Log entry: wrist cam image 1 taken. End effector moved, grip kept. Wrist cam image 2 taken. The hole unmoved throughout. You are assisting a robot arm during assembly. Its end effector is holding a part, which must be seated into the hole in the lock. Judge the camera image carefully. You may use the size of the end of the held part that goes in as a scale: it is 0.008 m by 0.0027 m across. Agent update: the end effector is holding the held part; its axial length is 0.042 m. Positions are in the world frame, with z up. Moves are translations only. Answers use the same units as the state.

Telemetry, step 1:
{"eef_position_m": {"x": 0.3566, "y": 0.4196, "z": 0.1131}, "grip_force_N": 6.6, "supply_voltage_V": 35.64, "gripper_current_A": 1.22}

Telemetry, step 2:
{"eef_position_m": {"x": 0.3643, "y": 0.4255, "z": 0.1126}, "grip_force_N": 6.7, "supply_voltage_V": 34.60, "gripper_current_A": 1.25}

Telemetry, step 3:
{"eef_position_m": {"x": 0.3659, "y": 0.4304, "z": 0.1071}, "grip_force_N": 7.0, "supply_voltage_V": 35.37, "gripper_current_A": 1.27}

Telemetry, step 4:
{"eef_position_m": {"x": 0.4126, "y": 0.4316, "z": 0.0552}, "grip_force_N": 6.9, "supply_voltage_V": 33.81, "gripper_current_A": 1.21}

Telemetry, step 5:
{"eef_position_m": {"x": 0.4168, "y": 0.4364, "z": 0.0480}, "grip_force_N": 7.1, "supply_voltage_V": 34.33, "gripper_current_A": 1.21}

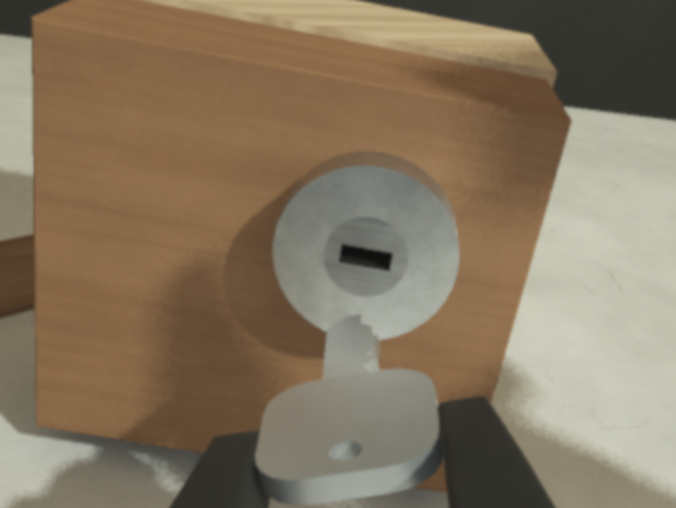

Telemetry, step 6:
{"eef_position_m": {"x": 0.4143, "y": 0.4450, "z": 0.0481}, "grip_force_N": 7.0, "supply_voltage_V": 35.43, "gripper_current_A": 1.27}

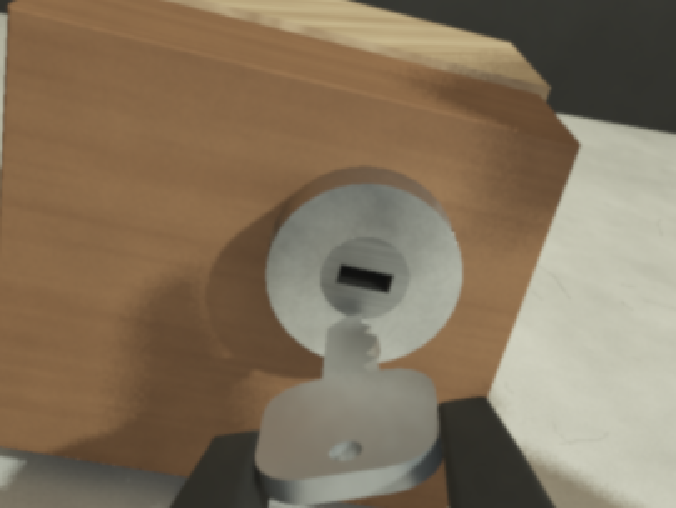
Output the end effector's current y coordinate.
0.4450 m

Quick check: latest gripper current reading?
1.27 A

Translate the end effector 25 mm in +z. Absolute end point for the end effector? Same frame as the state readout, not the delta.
{"x": 0.4143, "y": 0.4450, "z": 0.0731}
